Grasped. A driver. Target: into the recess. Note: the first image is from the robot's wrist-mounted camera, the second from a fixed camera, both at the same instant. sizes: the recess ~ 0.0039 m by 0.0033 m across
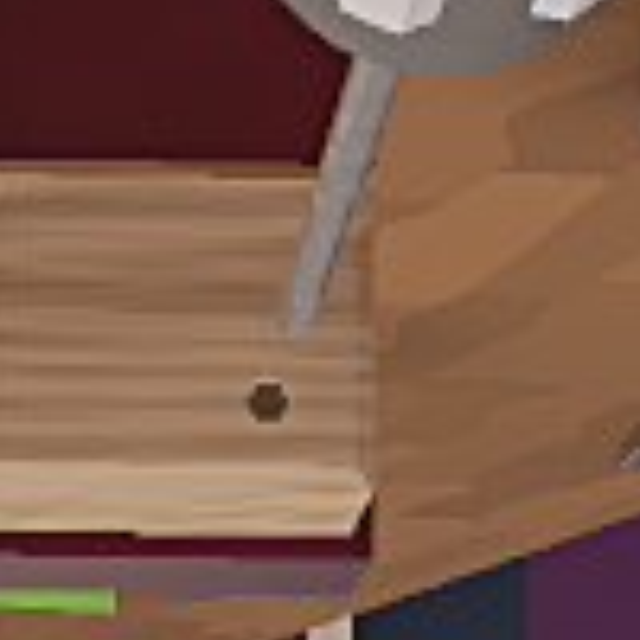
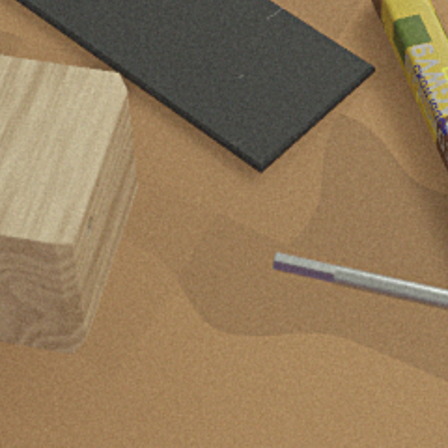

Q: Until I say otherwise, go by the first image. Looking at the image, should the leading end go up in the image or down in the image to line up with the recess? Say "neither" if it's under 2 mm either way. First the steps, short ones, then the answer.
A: Leading end at (294, 319), recess at (267, 401)
Gap along the axis ≈ 30.9 mm
Pushed straight in, it lands at (271, 397)
Its miss has a component of 3.9 px up in the image
Scale that way ≈ 11.1 px/mm
Offset = 3.9 / 11.1 = 0.4 mm
Final answer: neither

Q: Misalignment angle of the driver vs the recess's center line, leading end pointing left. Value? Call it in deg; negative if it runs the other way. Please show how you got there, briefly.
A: Leading end at (294, 319)
50 mm back along its center line: (369, 90)
If it were straight, that would be at (348, 135)
The difference has a component of 21.7 px right
At about 16.55 px/mm, that's 21.7 / 16.55 = 1.3 mm
Its rear end leans asin(1.3 / 50) = 1° that way, so its leading end points left
Final answer: 1

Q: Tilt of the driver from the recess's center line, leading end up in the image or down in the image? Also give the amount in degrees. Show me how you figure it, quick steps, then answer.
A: Leading end at (294, 319)
50 mm back along its center line: (369, 90)
If it were straight, that would be at (348, 135)
The difference has a component of 45.4 px up in the image
At about 15.82 px/mm, that's 45.4 / 15.82 = 2.9 mm
Its rear end leans asin(2.9 / 50) = 3° that way, so its leading end points down in the image
Final answer: Down, 3°

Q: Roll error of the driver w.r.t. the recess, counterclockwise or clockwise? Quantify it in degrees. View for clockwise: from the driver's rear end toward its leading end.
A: Unclear from this view: somewhere between 9° clockwise and 27° counterclockwise. A closer look or another angle would help.
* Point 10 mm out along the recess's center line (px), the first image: (274, 378)
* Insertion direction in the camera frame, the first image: [-0.10, 0.17, 0.98]
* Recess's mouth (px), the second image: (89, 227)
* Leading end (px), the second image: (274, 261)
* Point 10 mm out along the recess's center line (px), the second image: (148, 237)
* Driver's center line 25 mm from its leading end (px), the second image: (427, 295)
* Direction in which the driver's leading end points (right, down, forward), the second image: [-0.97, -0.18, 0.16]
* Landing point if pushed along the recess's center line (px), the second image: (88, 230)
